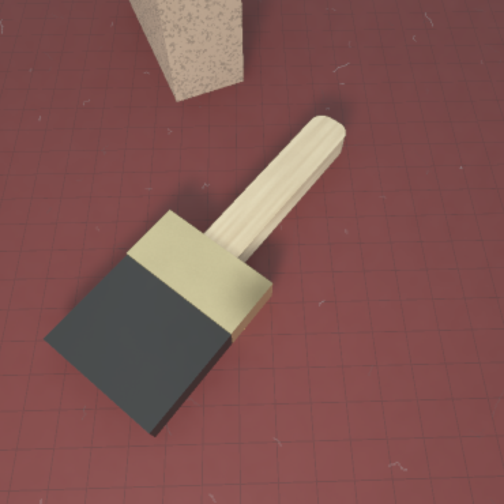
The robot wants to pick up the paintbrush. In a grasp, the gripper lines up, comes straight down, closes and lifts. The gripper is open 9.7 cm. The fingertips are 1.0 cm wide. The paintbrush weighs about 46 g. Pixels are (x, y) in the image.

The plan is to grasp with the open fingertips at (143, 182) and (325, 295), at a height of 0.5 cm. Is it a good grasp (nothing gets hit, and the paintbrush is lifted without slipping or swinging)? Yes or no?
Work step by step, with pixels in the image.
Way in: clear.
The fingers overlap it by 0.7 cm from their tips.
Width at the pads: 1.7 cm
Once gripped, the pads press on it head-on.
Weight: about 46 g
Center of mass: (206, 267), 1.8 cm horizontally from the middle of where it's gripped
The pads can hold that.
Answer: Yes
